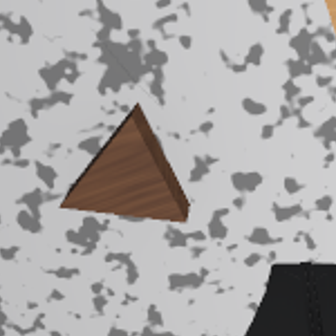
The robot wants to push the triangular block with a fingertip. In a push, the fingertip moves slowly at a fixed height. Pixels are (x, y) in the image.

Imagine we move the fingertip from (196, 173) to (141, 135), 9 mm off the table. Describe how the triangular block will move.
It slides, and turns counterclockwise by about 20° (seen from above).
